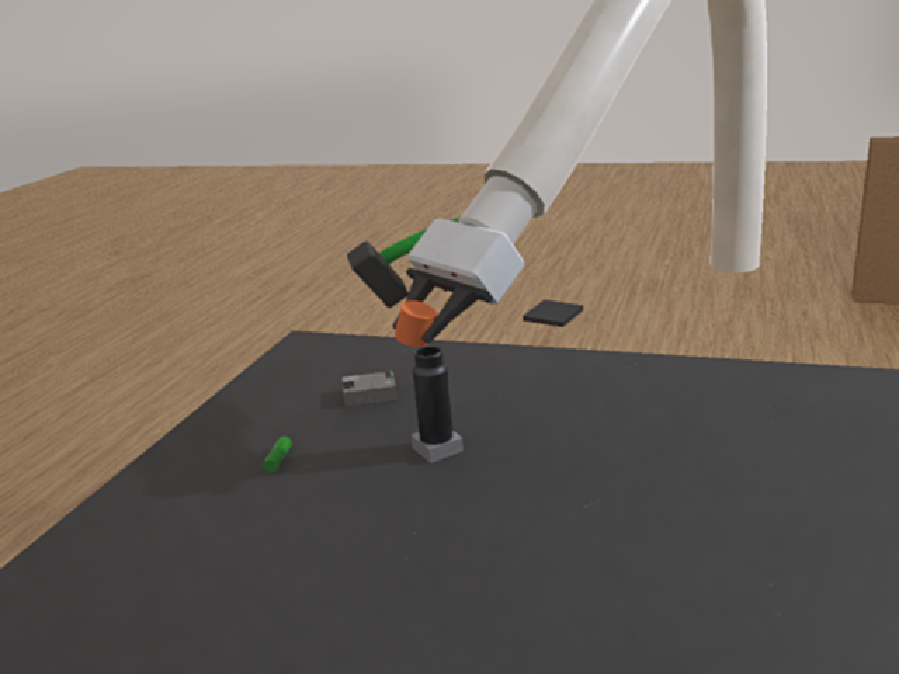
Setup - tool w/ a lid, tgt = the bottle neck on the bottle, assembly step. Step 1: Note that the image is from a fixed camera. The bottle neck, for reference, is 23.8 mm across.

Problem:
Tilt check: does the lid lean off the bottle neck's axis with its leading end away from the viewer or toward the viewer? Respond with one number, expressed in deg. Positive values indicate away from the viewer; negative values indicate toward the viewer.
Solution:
5
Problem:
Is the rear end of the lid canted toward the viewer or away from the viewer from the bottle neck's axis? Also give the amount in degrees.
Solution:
Toward, 5 degrees
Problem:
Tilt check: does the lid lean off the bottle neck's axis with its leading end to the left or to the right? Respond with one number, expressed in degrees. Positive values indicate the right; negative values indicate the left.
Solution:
-18
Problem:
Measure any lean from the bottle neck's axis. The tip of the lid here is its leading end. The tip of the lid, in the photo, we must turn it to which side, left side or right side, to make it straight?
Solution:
right
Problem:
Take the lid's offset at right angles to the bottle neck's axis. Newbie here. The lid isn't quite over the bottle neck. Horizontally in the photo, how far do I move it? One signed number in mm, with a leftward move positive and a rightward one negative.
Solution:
-12.1 mm
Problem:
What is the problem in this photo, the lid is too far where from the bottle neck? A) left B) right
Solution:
A
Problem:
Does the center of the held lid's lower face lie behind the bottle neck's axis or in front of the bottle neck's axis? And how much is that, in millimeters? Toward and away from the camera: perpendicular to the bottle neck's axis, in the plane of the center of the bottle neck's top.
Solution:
Unclear from this view: somewhere between 15.0 mm in front and 3.0 mm in front. I'd look again from closer, or from another side.
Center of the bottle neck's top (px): [428, 351]
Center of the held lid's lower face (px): [411, 338]
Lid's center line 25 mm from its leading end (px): [418, 310]
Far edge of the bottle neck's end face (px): [427, 345]
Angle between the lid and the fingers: 46 degrees
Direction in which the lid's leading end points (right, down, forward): [-0.24, 0.86, 0.44]
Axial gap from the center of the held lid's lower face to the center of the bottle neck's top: 17.3 mm
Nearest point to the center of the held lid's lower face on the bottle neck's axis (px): [426, 332]
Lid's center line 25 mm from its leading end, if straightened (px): [408, 309]
